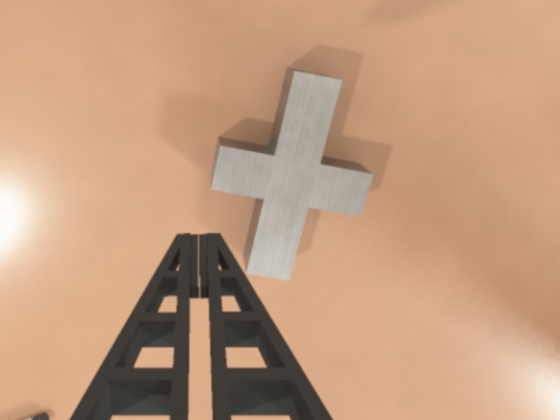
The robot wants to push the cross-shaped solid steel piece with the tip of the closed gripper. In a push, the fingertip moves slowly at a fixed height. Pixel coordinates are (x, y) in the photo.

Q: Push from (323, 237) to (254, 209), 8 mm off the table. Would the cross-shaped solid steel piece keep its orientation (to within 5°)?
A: No
